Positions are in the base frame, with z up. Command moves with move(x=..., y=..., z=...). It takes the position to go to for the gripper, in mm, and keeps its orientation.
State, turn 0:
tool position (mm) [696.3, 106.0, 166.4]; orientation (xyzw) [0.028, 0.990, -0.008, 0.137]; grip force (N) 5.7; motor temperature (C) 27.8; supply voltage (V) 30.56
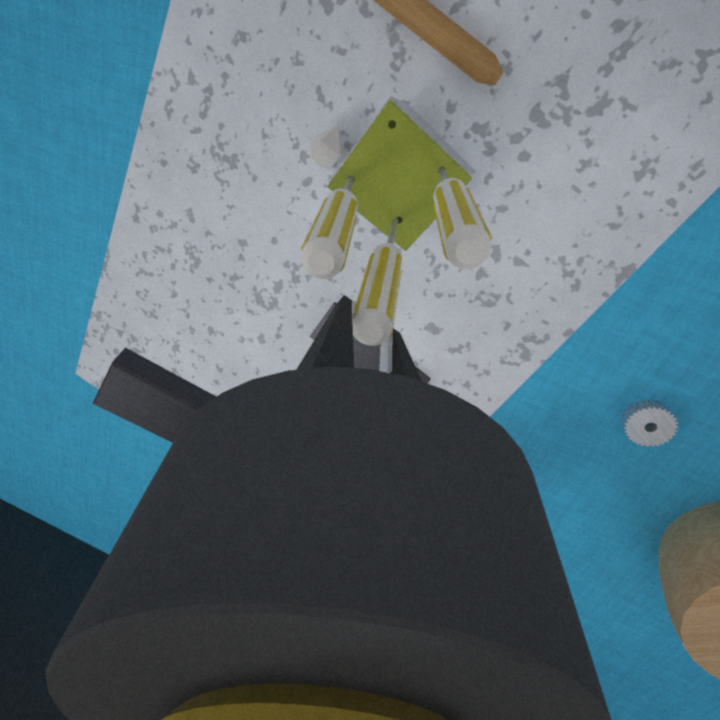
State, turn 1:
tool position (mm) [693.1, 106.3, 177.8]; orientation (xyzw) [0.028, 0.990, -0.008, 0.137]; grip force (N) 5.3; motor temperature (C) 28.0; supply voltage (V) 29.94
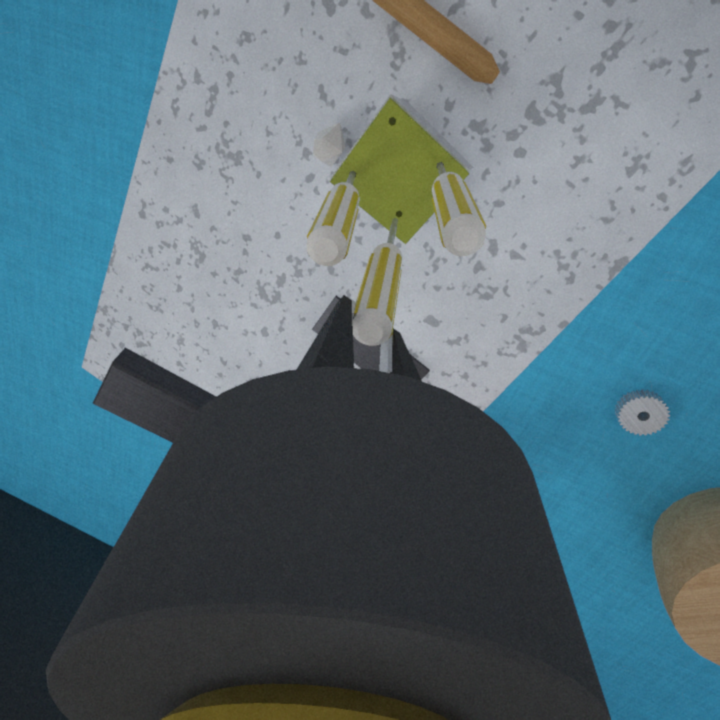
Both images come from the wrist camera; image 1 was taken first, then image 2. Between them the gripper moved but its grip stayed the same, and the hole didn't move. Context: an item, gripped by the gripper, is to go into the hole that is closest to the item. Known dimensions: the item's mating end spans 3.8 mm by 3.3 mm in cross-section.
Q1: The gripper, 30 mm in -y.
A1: move(x=693.1, y=76.3, z=177.8)
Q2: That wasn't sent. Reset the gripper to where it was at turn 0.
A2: move(x=696.3, y=106.0, z=166.4)
